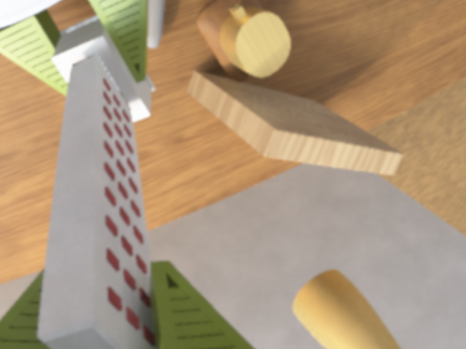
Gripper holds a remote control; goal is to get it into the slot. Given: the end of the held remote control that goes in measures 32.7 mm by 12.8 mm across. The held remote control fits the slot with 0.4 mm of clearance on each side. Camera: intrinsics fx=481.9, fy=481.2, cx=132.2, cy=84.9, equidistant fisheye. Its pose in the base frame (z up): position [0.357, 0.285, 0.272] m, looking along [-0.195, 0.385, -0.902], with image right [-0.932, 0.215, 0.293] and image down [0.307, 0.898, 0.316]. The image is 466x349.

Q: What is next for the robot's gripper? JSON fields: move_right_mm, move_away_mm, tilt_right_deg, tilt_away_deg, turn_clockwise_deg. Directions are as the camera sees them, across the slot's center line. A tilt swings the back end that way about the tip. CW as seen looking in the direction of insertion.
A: {"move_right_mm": -0.2, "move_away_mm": 2.6, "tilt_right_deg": -5, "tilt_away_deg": 10, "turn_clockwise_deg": 1}

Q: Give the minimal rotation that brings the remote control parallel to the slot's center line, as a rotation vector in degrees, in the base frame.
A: [-7, 9, 1]

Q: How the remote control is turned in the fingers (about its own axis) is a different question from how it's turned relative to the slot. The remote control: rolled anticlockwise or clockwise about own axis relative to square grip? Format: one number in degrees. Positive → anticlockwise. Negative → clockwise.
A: 28

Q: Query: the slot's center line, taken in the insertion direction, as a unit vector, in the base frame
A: [-0.39, -0.16, -0.91]

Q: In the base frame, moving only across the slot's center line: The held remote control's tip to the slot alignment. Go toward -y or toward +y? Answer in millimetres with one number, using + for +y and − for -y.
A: 2.3

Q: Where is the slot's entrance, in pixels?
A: [101, 87]

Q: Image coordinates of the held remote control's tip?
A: [101, 90]

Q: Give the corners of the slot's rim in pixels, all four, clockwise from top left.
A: [70, 64], [97, 53], [131, 110], [106, 119]

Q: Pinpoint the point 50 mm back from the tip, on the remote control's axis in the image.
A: [102, 151]

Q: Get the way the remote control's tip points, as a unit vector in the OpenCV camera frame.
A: [-0.06, -0.42, 0.91]

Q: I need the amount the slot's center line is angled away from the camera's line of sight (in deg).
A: 34 degrees

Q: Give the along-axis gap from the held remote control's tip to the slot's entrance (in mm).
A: 5.6 mm

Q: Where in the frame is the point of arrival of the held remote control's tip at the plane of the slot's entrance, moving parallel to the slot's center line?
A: [103, 83]

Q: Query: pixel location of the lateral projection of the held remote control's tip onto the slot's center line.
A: [100, 94]

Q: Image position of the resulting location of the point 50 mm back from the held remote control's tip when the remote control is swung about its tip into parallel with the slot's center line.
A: [85, 167]
